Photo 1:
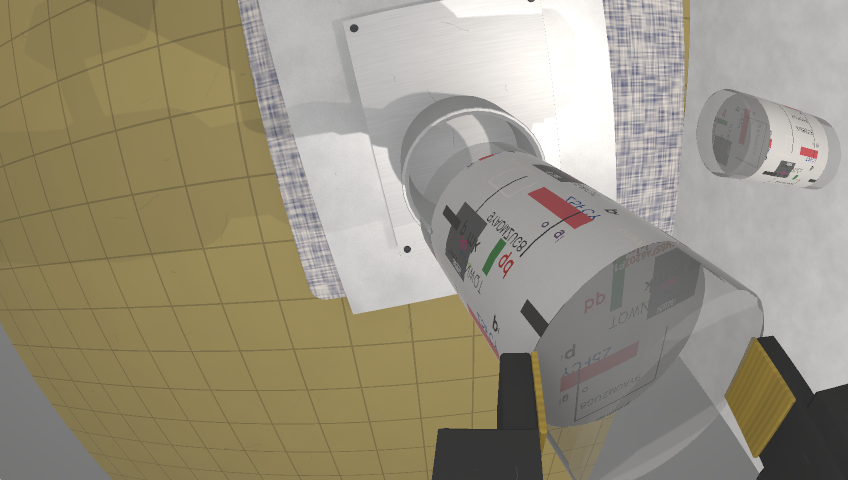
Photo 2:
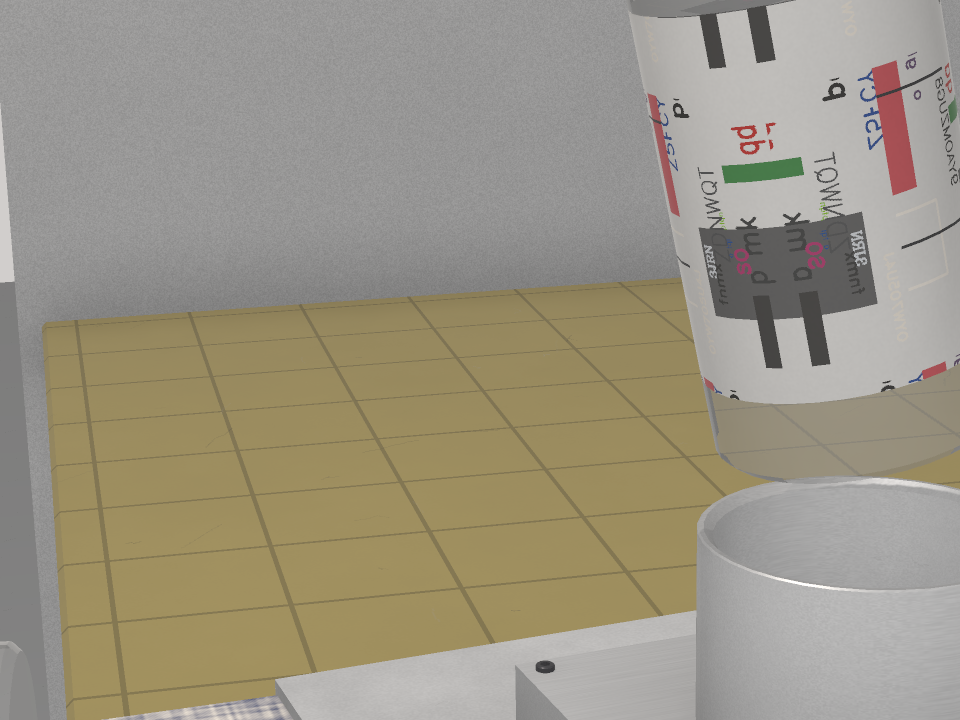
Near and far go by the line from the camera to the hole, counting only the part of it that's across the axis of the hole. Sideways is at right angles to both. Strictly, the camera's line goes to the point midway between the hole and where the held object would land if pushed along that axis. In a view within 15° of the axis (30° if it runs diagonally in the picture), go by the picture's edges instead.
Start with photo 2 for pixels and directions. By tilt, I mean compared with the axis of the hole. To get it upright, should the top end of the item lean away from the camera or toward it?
away
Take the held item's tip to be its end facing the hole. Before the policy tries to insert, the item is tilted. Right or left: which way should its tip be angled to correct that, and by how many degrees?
Left, 11 degrees
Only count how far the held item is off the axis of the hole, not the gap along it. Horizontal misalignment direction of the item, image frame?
left
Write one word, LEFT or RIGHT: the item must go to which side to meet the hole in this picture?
RIGHT
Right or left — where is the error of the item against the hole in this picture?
Left
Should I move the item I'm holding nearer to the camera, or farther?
I should move it nearer.
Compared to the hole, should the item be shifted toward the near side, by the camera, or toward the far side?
Toward the near side, 5.0 mm.
